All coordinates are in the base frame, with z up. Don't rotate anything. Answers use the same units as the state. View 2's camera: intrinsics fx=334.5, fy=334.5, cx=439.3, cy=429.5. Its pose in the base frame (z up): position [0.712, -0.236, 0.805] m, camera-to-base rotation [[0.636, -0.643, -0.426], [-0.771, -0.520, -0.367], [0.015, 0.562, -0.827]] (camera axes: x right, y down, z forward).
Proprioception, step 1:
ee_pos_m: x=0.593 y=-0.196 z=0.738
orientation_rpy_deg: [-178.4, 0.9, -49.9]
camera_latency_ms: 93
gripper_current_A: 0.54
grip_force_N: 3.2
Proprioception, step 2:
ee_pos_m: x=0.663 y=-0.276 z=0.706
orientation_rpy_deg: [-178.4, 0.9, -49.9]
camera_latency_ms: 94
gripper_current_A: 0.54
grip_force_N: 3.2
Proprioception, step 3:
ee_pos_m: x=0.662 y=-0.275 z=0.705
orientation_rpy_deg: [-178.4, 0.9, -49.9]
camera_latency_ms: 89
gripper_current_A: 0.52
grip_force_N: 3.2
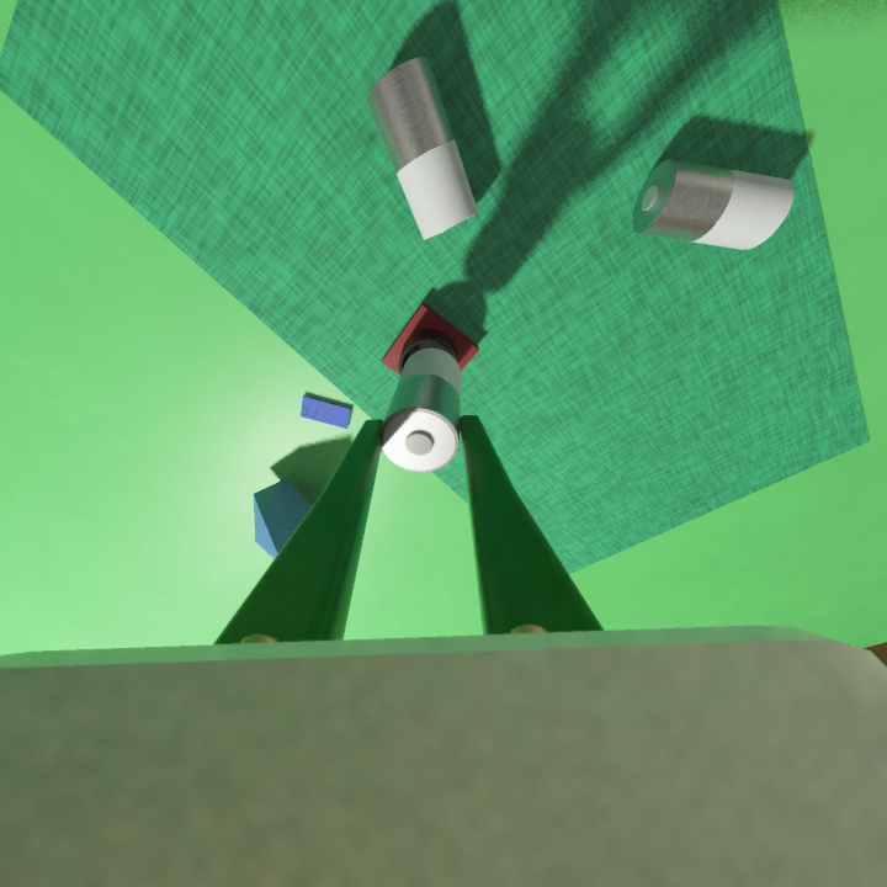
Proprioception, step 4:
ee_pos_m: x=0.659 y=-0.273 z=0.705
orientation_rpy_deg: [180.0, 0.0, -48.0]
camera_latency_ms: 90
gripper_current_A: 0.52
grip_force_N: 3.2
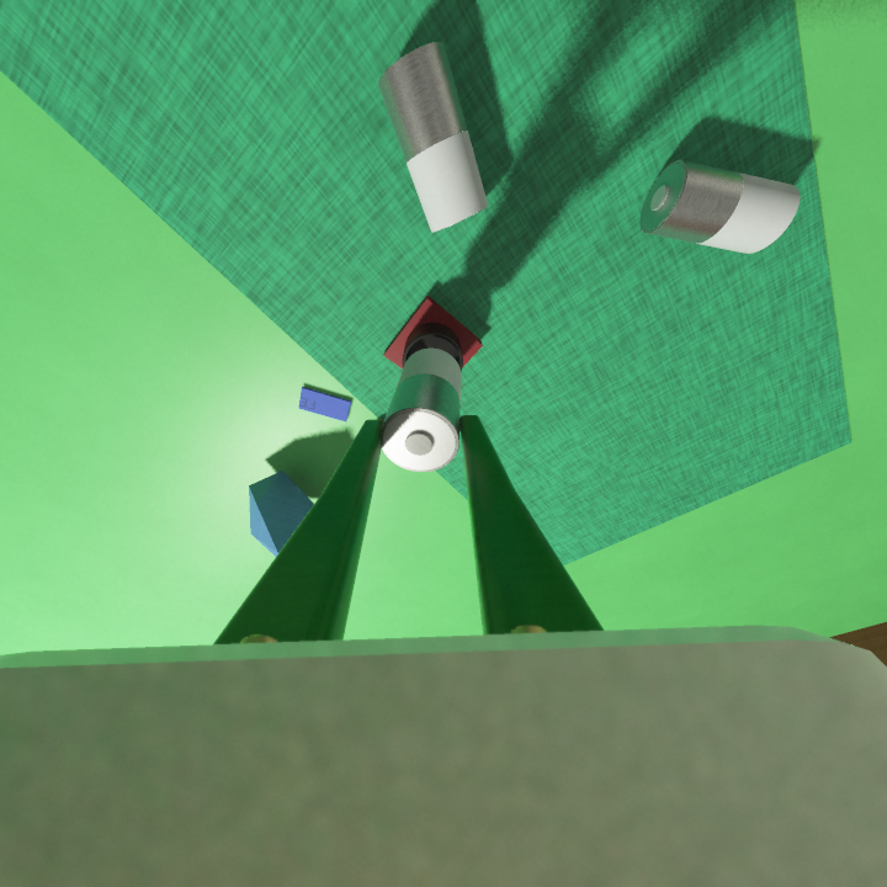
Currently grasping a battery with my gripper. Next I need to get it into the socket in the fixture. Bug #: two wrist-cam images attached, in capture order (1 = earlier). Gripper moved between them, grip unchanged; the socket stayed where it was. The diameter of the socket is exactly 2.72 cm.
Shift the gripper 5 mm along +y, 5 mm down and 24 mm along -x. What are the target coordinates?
x=0.635 y=-0.268 z=0.700
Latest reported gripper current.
0.52 A
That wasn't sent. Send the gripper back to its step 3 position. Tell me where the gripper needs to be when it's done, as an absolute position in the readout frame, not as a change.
x=0.662 y=-0.275 z=0.705
